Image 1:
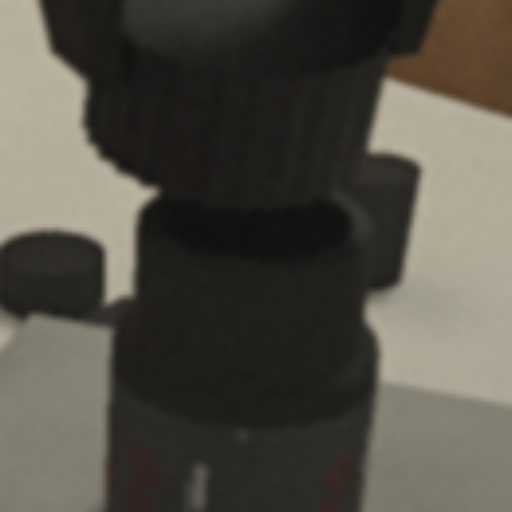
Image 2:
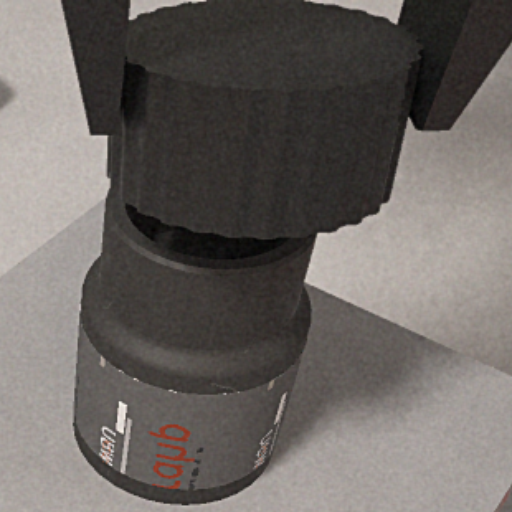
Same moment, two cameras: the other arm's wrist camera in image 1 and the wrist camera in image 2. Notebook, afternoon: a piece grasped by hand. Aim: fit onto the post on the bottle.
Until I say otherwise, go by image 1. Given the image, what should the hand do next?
Tilt the piece's tail end 5° left and 8° away from the camera, pivoting on its bottom. Move the piece 4.5 mm right and 4.7 mm toward the camera. Then push it straight on.
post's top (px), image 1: [254, 218]
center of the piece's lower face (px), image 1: [223, 133]
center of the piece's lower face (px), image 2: [245, 174]
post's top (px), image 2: [211, 205]
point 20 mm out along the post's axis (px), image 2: [235, 68]
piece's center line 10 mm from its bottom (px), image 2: [255, 96]
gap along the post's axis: 8.9 mm
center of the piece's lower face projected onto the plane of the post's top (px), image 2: [234, 232]
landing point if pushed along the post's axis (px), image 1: [218, 201]
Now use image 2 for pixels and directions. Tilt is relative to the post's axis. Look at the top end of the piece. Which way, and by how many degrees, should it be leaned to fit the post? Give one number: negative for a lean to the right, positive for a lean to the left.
-4°
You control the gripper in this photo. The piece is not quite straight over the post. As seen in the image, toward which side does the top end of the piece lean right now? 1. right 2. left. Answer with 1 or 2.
2
